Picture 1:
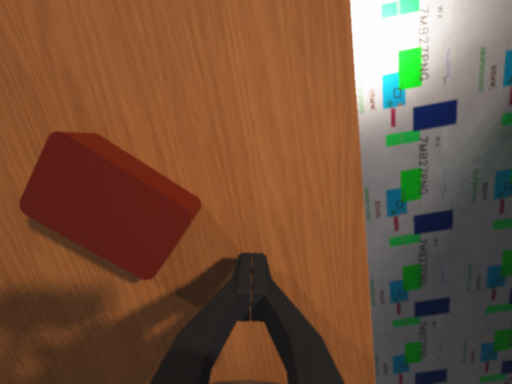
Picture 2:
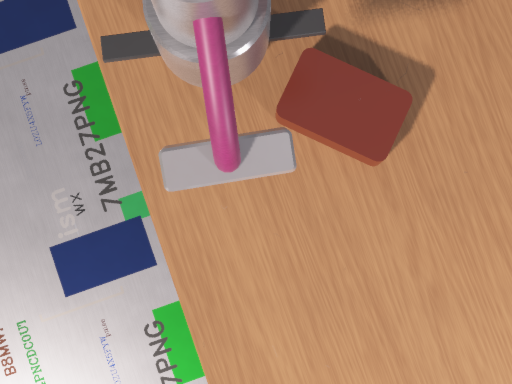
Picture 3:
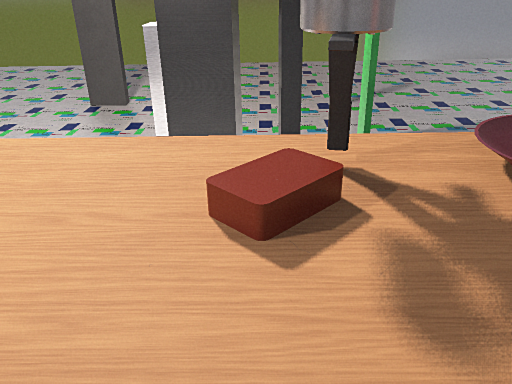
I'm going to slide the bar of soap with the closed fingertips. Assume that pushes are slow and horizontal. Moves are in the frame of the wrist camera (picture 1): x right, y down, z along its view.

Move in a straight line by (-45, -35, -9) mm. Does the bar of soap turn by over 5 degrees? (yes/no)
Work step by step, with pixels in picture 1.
The push goes from (252, 264) to (177, 211).
In picture 1, it goes mostly left.
The center of mass is at (119, 205).
The push's line passes above the center of mass.
Pushing left, above the center of mass, turns it counterclockwise.
Answer: yes

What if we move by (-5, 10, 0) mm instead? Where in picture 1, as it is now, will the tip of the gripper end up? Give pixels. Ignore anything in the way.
(243, 280)

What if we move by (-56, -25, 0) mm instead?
(166, 225)
